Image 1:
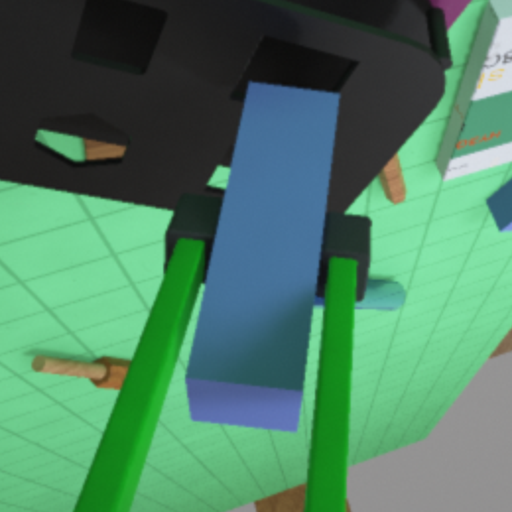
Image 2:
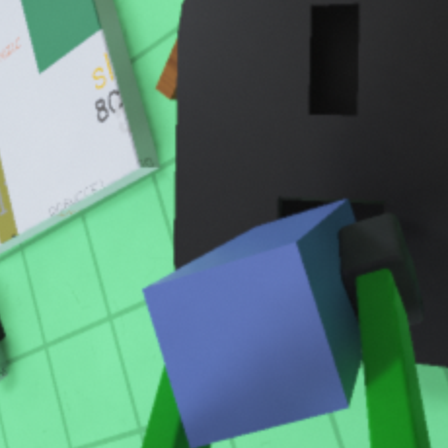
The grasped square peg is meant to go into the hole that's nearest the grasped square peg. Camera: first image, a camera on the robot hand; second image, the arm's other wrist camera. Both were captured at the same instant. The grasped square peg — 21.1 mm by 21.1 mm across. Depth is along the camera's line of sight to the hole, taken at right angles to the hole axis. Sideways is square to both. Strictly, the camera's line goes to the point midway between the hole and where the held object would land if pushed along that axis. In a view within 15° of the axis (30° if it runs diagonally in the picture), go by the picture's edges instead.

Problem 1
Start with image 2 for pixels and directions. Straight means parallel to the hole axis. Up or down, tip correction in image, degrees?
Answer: Down 4.5°
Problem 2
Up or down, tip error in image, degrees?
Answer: Up 4.5°
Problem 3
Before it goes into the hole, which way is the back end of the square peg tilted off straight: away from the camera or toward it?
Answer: The back end is tilted 7.6° toward the camera.
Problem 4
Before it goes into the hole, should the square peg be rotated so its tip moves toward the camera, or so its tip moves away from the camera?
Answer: It should be rotated so its tip moves toward the camera.
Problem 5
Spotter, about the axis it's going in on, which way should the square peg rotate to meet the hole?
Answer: Clockwise
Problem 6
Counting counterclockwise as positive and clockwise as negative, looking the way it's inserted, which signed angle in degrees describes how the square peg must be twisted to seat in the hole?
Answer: -19.2°
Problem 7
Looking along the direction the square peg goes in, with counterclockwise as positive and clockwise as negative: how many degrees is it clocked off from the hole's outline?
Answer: 19.2°
